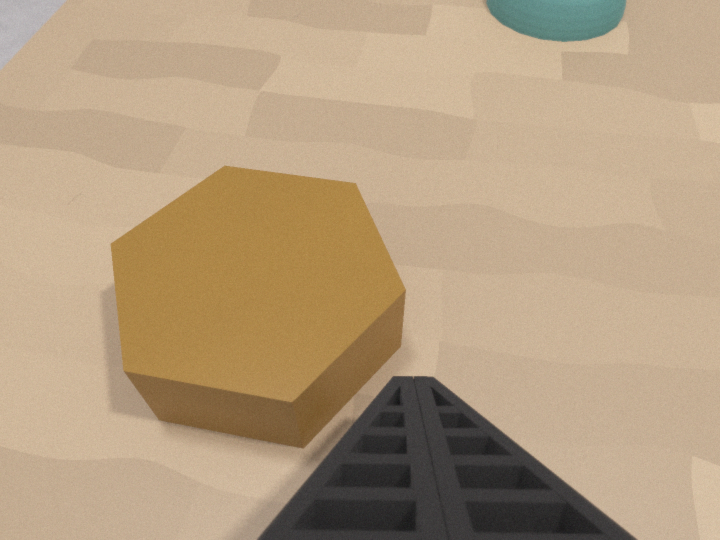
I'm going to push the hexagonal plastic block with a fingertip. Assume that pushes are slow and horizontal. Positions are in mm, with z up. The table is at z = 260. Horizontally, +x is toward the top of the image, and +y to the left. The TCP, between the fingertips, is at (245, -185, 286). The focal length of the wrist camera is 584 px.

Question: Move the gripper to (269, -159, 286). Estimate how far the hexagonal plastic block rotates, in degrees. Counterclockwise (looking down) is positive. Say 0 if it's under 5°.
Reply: 0
